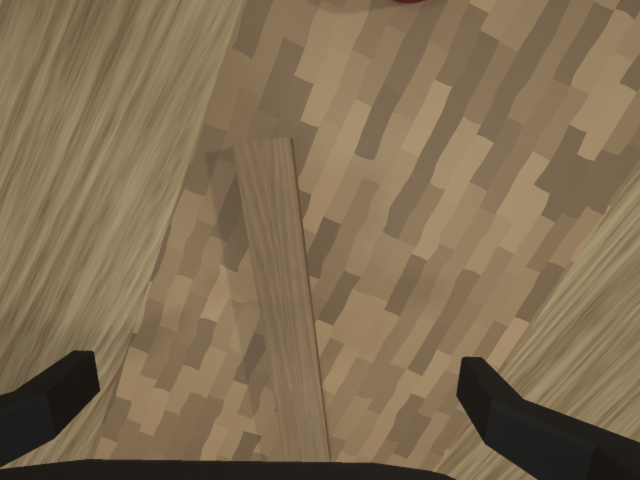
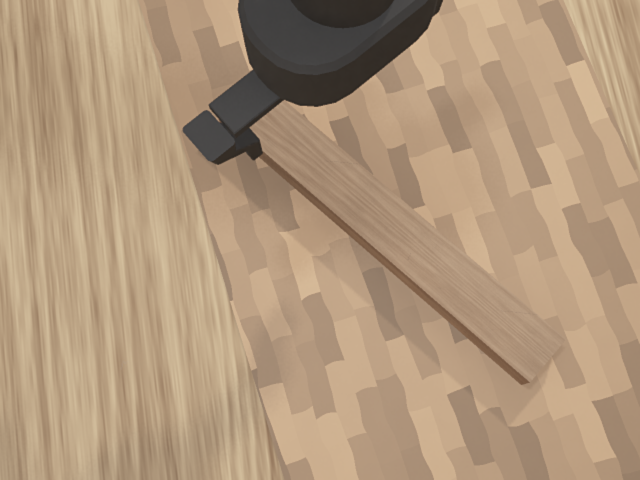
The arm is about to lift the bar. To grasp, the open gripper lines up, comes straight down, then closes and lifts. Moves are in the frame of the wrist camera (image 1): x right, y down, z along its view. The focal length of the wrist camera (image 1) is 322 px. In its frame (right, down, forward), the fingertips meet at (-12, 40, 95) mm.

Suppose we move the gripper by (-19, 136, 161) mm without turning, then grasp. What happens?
It's held firmly, and lifts cleanly.

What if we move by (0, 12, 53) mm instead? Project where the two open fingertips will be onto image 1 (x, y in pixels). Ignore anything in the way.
(177, 351) and (409, 354)

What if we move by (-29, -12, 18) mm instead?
(48, 317) and (353, 322)

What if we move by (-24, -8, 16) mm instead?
(59, 328) and (370, 334)

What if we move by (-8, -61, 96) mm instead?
(195, 200) and (375, 204)

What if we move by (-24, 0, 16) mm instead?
(58, 352) and (367, 357)

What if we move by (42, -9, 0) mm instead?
(240, 342) and (600, 348)
